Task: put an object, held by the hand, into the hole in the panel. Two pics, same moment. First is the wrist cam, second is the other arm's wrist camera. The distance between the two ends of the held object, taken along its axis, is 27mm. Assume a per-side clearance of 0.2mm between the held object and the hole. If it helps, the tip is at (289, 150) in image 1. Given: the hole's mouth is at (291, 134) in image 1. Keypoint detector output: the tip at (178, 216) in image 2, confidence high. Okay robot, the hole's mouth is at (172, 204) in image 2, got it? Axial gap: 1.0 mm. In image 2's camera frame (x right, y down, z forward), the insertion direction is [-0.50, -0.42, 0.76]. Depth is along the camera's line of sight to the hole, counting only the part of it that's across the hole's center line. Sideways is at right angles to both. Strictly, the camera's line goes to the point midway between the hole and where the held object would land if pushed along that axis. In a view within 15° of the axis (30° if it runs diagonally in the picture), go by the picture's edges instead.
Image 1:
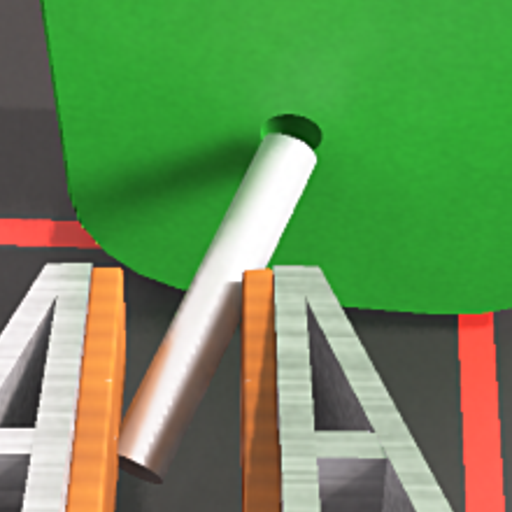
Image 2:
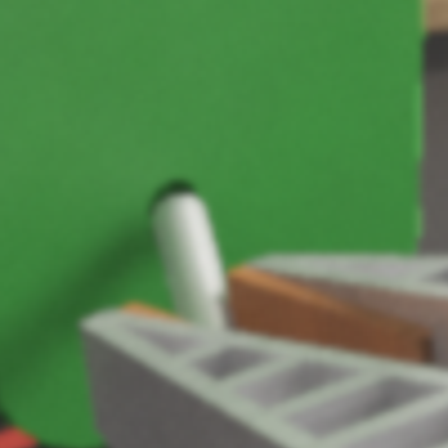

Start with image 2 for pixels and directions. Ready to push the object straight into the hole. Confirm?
No. Swing the object's tail end 22° toward the top of the picture and 3° away from the viewer, pivoting on its tip. Then slide it straight in.
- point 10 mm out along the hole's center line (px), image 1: (279, 240)
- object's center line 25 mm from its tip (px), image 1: (145, 444)
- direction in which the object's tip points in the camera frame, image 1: [0.42, -0.81, 0.41]
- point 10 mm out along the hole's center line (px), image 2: (231, 254)
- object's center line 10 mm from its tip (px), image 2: (199, 294)
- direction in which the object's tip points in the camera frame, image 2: [-0.19, -0.64, 0.74]
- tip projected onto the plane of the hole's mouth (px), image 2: (172, 211)
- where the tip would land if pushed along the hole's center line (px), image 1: (290, 140)
